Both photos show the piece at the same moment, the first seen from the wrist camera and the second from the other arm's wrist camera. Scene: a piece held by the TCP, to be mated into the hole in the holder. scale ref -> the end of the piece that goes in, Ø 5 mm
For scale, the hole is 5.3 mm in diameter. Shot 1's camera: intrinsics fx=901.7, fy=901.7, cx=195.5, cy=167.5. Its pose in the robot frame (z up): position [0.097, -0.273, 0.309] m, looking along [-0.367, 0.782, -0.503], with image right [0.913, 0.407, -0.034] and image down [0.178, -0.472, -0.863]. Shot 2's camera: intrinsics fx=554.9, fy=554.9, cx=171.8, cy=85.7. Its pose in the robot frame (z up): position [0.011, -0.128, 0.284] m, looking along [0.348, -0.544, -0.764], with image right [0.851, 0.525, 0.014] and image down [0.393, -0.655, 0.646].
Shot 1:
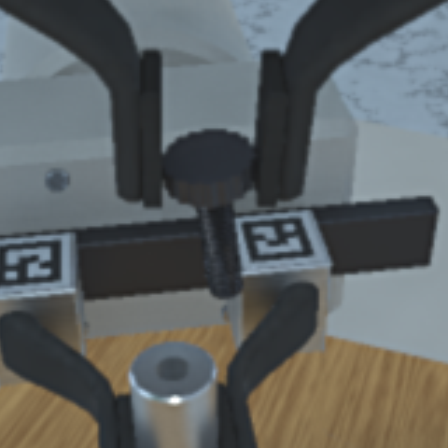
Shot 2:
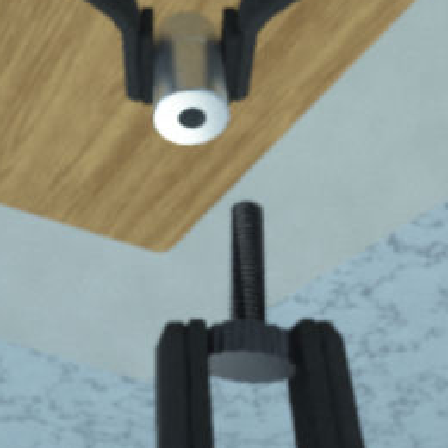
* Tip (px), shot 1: (226, 288)
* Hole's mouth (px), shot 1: (172, 368)
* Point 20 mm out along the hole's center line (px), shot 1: (166, 260)
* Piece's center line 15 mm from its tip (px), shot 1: (214, 204)
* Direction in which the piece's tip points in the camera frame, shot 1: [0.12, 0.80, 0.59]
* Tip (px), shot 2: (247, 208)
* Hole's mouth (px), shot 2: (191, 118)
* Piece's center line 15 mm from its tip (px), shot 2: (247, 305)
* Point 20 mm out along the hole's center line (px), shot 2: (197, 213)
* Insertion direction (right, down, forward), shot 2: [-0.02, -0.64, 0.76]
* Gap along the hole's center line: 1.67 cm
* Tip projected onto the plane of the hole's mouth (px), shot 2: (235, 131)
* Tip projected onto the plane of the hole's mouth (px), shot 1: (227, 378)
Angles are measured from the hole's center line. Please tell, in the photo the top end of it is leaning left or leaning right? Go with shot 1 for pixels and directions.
left
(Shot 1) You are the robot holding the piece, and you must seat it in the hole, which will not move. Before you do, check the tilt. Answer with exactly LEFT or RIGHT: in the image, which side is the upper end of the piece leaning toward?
LEFT
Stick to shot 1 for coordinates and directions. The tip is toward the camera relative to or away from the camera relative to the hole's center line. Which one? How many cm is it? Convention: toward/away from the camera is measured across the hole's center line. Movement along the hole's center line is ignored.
Toward, 0.24 cm
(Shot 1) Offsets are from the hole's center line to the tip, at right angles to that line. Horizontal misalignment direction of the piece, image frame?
right
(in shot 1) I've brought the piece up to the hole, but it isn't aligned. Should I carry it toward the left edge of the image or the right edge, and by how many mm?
The left edge, 8.1 mm
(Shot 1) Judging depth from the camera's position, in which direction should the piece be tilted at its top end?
Away from the camera's position
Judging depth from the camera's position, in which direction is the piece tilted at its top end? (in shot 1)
Toward the camera's position
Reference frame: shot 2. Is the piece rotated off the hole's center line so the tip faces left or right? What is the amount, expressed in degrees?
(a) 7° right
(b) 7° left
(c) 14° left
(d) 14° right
a
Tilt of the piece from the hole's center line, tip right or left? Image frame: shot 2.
Right
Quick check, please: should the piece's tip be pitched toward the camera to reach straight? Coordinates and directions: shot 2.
No
